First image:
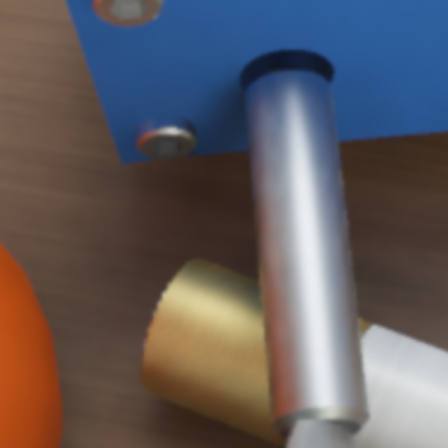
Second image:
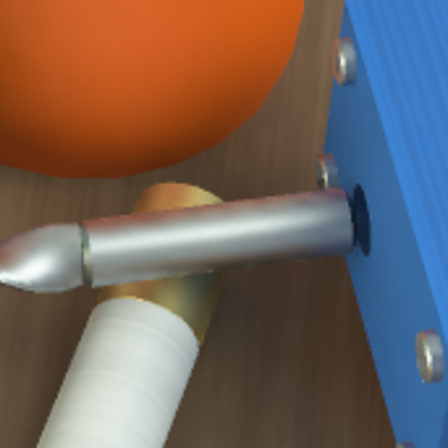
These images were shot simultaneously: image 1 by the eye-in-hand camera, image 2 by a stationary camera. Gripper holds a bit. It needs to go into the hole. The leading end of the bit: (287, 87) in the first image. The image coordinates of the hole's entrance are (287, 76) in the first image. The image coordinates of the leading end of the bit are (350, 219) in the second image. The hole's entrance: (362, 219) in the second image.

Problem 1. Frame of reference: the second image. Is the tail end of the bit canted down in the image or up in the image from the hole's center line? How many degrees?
0.0°
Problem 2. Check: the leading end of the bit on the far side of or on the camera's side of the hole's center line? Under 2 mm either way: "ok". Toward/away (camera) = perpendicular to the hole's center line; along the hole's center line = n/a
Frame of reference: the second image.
ok
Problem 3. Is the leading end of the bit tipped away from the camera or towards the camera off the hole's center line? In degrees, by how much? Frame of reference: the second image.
Away, 0.1°
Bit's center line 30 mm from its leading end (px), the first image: (317, 385)
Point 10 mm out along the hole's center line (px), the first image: (295, 166)
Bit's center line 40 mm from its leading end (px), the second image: (32, 260)
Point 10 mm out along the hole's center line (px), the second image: (283, 230)
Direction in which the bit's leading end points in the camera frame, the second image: [0.98, -0.10, 0.18]
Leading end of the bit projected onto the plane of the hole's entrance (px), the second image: (362, 218)
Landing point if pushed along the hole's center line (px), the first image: (286, 74)
